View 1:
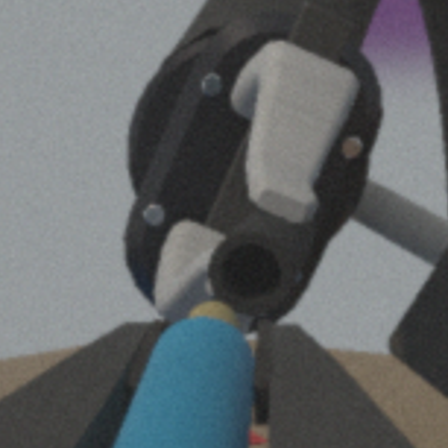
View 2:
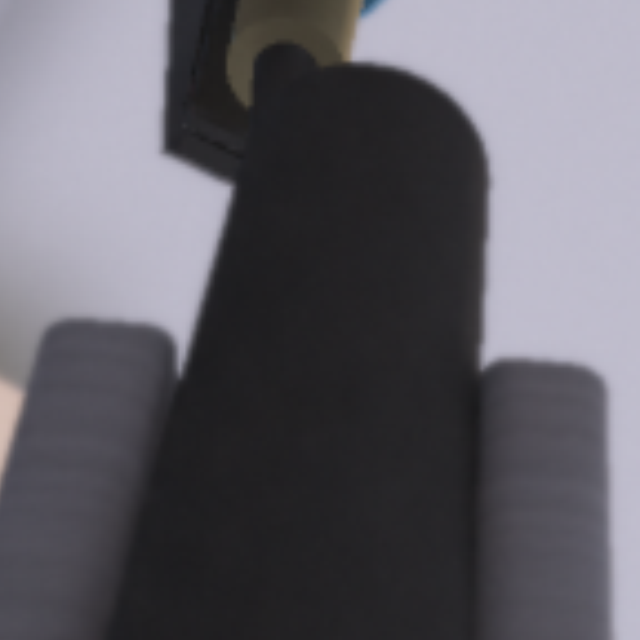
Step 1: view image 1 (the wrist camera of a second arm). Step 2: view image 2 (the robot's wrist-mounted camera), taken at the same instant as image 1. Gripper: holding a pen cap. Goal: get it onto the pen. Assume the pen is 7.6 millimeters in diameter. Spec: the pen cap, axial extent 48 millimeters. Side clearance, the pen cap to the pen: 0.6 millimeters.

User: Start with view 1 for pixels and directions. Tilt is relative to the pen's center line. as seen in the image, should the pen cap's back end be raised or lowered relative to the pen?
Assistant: it should be raised.

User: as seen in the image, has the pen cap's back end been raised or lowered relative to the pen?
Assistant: it's been lowered.

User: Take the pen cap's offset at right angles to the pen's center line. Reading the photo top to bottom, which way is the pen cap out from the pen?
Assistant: Toward the top

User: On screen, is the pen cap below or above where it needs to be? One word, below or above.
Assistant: above

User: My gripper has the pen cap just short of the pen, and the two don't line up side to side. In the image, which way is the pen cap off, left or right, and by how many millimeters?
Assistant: Right, 5 mm

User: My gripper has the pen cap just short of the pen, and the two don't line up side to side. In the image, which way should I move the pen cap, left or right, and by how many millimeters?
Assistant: Left, 5 mm

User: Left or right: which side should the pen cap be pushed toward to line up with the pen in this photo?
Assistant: left

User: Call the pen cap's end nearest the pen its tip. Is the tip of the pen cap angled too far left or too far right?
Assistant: Too far left

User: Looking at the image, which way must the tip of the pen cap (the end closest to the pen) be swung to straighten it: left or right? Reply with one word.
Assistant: right
